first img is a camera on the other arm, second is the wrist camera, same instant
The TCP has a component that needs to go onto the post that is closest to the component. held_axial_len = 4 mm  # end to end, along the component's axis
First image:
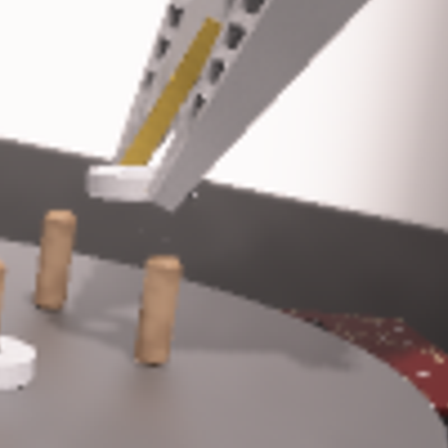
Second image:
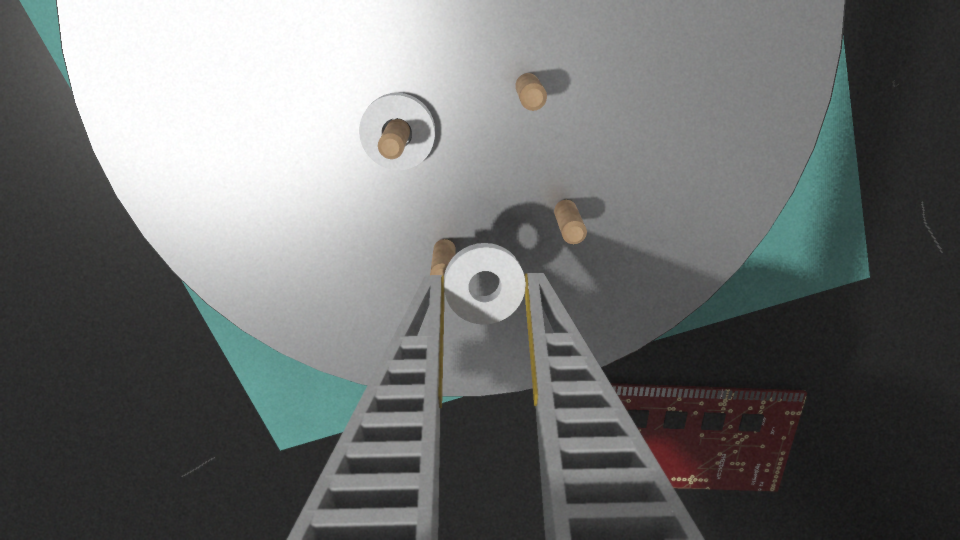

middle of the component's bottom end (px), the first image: (141, 194)
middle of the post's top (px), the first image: (165, 257)
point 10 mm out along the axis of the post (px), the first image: (173, 203)
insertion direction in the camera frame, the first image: [-0.15, 0.96, 0.23]
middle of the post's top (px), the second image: (442, 276)
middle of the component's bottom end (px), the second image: (483, 280)
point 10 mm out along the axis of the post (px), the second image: (440, 293)
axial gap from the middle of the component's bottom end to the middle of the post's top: 9.1 mm
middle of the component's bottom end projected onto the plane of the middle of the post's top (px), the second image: (482, 266)
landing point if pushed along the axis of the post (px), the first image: (134, 243)

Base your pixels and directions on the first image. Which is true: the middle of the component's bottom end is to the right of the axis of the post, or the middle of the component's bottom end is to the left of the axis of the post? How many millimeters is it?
left, 5.9 mm

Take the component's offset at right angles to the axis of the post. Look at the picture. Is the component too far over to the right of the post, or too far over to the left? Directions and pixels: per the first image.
left

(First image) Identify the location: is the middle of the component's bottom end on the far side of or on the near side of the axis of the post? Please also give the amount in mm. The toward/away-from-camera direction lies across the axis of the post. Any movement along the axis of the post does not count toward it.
far side, 9.3 mm

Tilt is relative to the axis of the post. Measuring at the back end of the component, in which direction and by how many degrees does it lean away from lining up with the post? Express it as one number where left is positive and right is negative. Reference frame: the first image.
+7°

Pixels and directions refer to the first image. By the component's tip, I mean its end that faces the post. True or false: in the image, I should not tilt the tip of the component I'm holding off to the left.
False

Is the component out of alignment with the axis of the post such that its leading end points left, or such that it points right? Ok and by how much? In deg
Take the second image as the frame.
left, 4°

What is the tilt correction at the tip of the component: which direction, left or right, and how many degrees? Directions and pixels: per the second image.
Right, 4°
